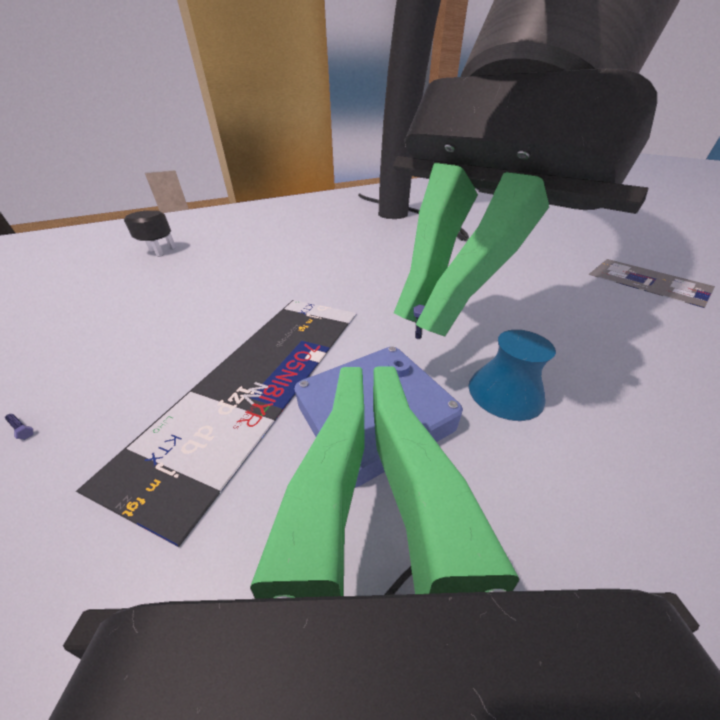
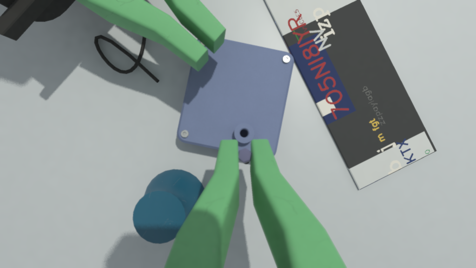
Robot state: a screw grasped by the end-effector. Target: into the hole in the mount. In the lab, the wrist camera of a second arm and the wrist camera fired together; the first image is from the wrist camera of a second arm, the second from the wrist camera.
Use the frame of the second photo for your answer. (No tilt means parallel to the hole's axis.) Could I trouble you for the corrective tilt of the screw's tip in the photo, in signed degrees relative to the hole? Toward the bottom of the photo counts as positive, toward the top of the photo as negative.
-12°
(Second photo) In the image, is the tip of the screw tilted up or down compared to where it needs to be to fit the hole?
down
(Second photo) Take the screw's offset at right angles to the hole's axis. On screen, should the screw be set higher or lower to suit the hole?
higher
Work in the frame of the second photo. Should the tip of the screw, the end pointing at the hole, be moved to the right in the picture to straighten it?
No
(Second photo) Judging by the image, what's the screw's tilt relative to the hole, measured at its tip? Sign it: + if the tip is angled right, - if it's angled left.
5°
